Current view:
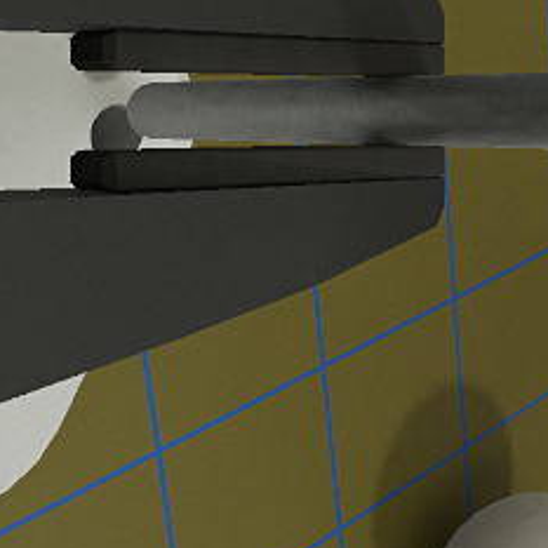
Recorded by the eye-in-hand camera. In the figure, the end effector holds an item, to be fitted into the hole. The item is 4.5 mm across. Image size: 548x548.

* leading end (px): (155, 110)
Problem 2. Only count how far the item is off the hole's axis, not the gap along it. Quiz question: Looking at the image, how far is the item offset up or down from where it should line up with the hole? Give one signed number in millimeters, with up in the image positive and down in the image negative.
+2.4 mm
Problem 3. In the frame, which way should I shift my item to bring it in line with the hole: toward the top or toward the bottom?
bottom
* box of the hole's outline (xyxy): [90, 103, 143, 161]
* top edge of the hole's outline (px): (125, 104)
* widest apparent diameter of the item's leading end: 57 px
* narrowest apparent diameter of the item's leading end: 56 px
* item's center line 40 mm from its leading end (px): (468, 110)
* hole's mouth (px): (117, 132)
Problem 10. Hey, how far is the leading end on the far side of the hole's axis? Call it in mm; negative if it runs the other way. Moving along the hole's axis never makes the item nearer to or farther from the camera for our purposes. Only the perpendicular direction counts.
-0.6
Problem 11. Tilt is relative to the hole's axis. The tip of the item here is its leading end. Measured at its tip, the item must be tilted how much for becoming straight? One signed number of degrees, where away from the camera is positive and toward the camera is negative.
-13°
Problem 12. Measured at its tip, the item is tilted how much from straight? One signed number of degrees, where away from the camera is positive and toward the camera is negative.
+13°
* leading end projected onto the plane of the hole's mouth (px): (119, 102)
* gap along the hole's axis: 4.3 mm
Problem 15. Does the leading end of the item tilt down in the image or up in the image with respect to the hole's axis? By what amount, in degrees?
down, 6°
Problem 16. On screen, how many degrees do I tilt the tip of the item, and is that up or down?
6°, up
